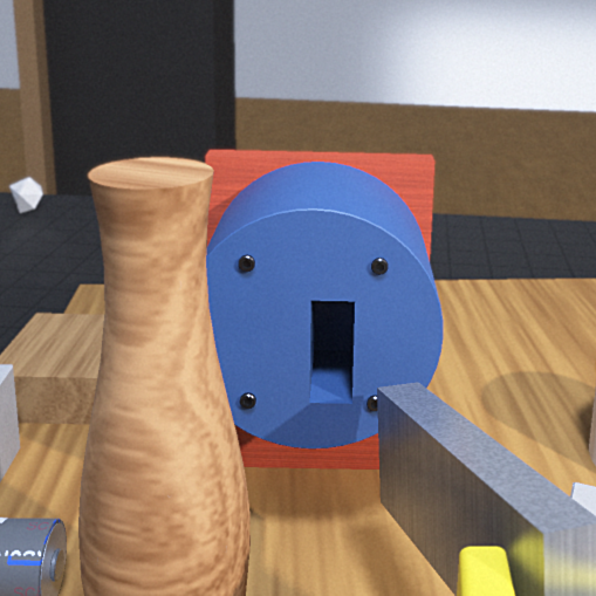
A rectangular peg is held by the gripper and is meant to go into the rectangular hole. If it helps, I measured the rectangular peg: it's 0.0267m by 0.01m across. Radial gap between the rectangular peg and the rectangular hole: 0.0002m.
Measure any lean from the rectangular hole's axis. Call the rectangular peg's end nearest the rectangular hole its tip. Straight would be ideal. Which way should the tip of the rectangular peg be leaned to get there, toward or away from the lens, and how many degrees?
Toward the lens, 11°

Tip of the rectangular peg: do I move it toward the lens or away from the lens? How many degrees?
Toward the lens, 11°

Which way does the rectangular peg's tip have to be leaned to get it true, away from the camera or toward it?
Toward

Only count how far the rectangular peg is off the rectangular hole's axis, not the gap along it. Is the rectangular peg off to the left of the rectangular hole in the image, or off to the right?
It's off to the right.

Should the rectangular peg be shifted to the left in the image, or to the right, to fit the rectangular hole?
It should be shifted to the left.

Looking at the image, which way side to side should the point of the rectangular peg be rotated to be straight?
Right

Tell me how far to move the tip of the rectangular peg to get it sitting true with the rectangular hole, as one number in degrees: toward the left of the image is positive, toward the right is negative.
-18°

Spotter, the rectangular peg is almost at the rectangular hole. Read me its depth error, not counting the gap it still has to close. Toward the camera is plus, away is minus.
-15.3 mm

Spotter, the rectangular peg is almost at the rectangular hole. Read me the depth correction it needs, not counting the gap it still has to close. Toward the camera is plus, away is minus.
+15.3 mm

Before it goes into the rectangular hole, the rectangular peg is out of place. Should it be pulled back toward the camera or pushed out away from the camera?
Pulled back
